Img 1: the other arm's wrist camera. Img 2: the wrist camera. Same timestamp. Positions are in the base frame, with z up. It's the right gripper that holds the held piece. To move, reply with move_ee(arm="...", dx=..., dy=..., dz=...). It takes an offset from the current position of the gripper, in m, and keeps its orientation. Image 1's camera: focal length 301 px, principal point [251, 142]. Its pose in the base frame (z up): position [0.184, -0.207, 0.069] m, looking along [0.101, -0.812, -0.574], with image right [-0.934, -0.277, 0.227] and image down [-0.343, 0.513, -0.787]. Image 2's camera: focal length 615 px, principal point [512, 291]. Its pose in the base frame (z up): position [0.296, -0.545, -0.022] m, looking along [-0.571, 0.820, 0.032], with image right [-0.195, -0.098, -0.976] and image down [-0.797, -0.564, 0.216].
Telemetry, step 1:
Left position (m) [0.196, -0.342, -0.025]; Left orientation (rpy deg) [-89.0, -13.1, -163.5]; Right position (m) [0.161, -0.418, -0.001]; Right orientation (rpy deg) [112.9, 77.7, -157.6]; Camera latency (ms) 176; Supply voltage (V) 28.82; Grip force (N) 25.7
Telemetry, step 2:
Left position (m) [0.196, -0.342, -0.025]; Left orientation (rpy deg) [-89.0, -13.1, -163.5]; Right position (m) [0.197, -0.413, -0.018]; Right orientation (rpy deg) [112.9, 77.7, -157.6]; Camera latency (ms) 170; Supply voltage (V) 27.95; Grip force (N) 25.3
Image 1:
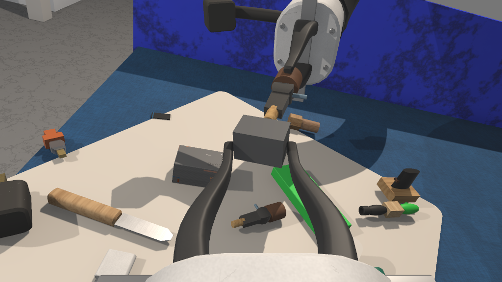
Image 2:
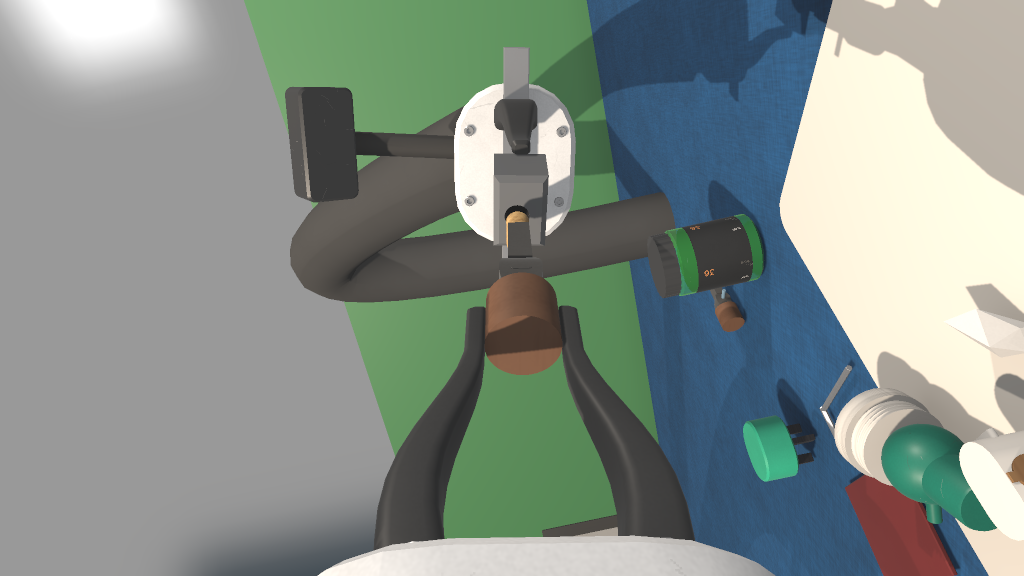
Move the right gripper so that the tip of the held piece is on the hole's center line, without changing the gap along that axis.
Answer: move_ee(arm="right", dx=-0.002, dy=0.000, dz=0.000)
